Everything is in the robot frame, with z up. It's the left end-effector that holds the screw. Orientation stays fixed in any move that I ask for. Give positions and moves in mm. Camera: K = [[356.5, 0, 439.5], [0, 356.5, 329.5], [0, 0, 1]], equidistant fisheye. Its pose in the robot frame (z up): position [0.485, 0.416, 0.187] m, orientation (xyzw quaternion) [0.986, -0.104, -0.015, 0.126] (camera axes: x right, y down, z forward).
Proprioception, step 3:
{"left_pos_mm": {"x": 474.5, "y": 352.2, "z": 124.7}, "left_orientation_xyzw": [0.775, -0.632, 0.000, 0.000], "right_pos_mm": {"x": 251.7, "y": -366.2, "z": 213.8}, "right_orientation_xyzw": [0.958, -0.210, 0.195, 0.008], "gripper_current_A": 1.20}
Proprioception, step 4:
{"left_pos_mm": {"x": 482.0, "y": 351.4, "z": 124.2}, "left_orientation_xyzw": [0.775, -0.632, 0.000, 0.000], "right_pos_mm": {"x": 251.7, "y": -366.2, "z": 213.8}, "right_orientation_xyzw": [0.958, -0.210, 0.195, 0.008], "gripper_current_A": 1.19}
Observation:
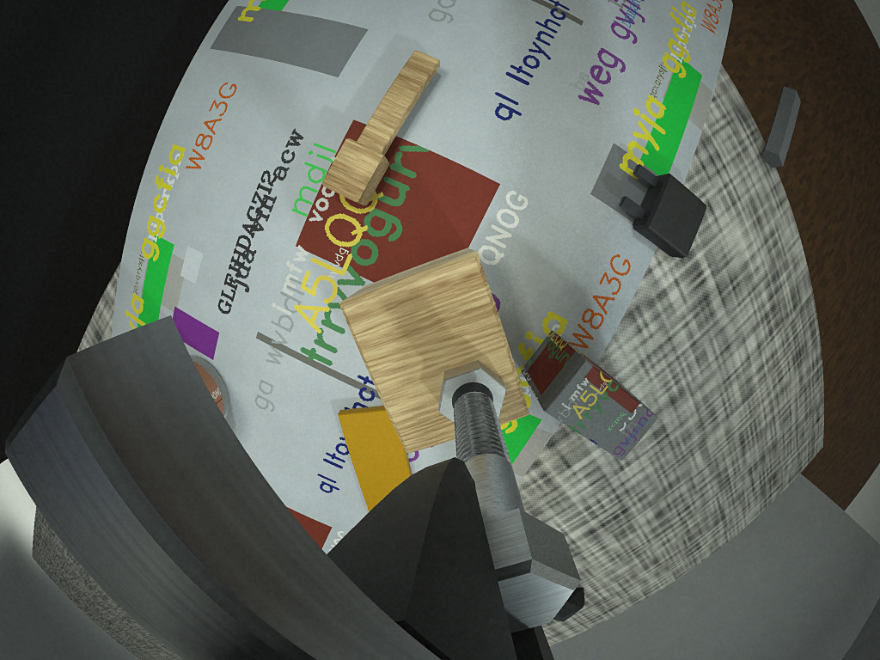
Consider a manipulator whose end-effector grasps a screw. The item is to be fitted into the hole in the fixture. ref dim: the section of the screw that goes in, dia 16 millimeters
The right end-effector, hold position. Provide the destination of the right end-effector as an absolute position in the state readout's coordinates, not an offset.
{"x": 251.7, "y": -366.2, "z": 213.8}
